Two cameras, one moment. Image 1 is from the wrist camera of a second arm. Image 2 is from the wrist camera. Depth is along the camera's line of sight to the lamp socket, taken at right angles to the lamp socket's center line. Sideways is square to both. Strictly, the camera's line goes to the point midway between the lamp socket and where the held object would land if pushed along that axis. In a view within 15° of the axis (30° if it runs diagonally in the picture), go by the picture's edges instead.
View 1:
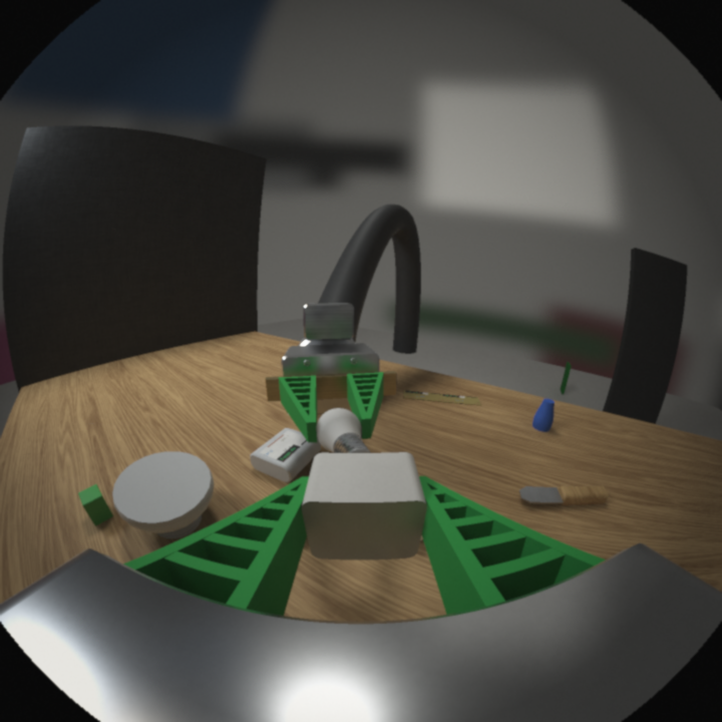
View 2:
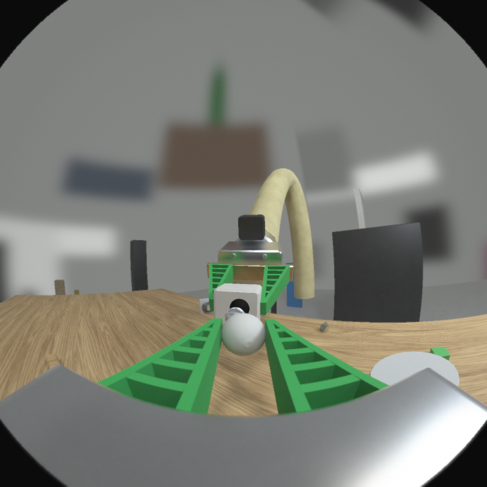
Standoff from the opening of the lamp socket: 13.9 mm
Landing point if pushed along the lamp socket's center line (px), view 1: [357, 484]
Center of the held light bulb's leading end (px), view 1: [357, 462]
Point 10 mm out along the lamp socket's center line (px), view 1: [356, 464]
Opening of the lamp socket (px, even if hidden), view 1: [356, 480]
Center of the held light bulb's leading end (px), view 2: [235, 316]
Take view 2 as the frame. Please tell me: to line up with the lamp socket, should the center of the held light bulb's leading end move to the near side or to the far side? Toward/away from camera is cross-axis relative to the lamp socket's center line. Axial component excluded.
Near side
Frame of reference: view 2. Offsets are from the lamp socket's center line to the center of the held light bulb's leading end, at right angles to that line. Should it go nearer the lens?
Yes
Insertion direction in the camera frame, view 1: [0.00, 0.27, -0.96]
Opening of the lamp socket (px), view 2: [239, 308]
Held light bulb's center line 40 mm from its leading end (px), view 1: [333, 420]
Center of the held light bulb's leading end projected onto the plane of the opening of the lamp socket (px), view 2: [238, 310]
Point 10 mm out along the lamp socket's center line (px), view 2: [236, 312]
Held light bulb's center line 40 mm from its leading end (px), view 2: [248, 344]
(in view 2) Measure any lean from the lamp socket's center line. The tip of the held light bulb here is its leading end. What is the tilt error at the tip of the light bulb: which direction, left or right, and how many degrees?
Left, 17.6°
